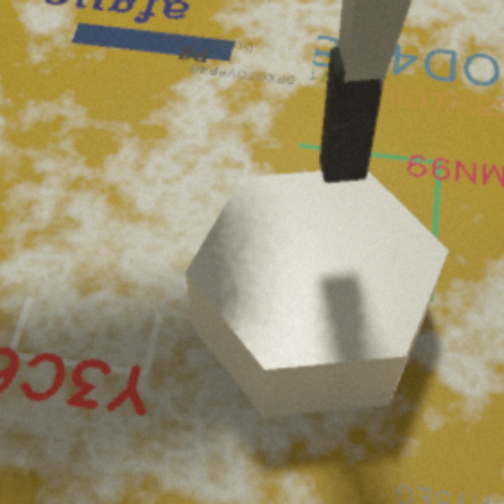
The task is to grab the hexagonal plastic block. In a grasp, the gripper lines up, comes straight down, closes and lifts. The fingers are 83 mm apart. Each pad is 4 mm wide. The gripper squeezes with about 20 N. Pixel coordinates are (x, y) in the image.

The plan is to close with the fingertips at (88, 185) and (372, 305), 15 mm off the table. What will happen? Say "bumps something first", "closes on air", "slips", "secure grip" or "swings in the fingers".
bumps something first
